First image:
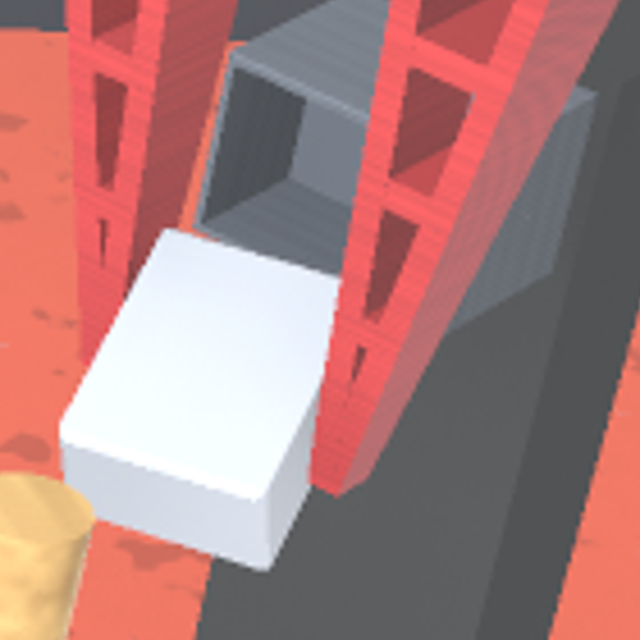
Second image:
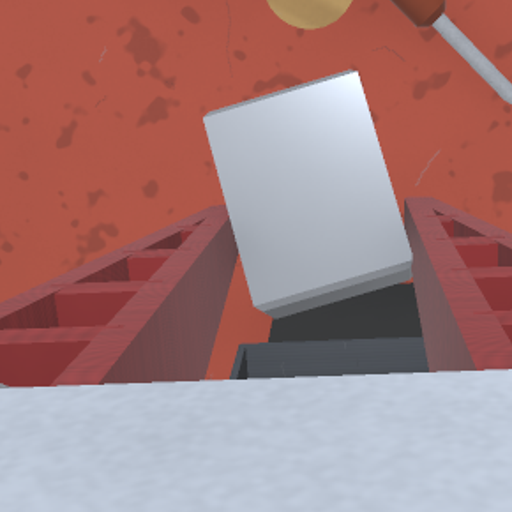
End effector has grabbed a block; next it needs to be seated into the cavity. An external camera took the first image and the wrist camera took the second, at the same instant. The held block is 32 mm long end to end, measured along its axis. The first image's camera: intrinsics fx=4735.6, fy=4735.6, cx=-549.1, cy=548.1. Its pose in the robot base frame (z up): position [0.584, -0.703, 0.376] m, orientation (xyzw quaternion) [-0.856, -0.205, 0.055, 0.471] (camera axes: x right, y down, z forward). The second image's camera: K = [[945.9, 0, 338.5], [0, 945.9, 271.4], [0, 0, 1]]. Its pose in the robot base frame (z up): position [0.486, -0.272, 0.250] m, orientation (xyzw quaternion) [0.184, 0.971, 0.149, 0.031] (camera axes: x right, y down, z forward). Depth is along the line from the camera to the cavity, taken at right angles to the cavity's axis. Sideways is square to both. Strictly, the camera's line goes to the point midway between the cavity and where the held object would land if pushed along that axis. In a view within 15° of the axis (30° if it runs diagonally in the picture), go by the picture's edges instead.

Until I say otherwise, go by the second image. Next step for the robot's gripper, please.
Tilt the block's tail end 13° right and 27° towards the camera, pivoting on its leading end. Shift the block 9.5 mm towards the camera. Then push it straight in.

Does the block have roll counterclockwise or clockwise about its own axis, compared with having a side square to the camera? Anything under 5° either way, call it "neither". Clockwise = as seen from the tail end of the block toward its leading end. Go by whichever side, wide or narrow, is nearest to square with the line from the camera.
neither
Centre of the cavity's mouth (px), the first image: [326, 198]
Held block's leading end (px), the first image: [270, 292]
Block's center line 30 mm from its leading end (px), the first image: [167, 491]
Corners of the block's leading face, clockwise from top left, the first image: [176, 229], [363, 283], [364, 354], [180, 300]
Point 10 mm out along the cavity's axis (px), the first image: [277, 224]
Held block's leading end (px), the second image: [339, 295]
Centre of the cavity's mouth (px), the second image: [341, 368]
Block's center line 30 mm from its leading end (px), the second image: [288, 115]
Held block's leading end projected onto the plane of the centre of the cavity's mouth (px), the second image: [341, 344]
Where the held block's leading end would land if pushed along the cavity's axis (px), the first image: [310, 269]

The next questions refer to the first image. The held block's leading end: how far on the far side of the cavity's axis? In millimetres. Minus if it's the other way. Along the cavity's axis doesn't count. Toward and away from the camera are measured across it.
7.1

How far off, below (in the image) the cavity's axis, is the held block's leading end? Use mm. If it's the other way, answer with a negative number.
6.4
